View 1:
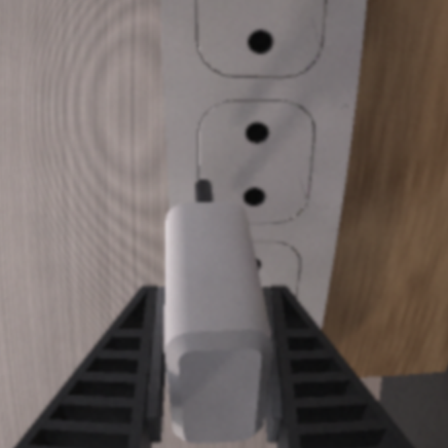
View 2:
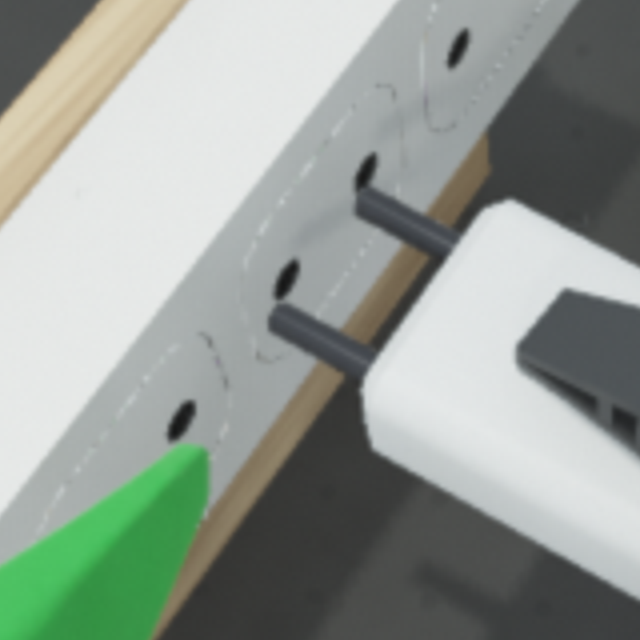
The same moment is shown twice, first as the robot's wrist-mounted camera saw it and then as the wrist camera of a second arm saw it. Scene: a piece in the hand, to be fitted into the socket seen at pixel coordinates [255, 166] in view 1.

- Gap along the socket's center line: 7.7 mm
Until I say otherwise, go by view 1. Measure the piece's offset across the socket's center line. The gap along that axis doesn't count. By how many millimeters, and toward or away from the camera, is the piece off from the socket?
9.9 mm away from the camera.
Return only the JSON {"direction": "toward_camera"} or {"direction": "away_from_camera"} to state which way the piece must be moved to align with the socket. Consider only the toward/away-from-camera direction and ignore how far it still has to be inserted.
{"direction": "toward_camera"}
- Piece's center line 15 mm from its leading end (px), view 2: (423,314)
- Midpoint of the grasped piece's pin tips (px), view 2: (318,256)
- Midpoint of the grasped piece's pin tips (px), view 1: (203,217)
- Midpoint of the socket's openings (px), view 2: (326,226)
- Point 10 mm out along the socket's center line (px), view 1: (258,186)
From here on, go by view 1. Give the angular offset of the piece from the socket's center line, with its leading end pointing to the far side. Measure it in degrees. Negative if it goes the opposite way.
0
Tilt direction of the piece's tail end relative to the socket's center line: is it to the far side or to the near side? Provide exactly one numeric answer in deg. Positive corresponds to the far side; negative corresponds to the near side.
0
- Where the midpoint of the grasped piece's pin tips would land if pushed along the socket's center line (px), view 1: (204,200)
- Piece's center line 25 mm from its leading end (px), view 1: (209,282)
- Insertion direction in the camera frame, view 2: [-0.87, -0.46, 0.20]
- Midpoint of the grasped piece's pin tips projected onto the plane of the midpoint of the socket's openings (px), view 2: (265,229)
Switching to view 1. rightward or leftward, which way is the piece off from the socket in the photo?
leftward
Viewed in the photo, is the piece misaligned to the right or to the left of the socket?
Left
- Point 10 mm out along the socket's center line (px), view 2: (391,258)
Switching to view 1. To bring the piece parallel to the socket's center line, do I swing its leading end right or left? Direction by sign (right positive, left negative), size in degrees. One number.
4
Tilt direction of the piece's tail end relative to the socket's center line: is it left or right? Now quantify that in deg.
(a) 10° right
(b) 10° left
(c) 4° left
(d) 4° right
d
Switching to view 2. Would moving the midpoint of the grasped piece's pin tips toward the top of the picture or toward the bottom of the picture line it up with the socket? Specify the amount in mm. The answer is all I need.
3.9 mm up
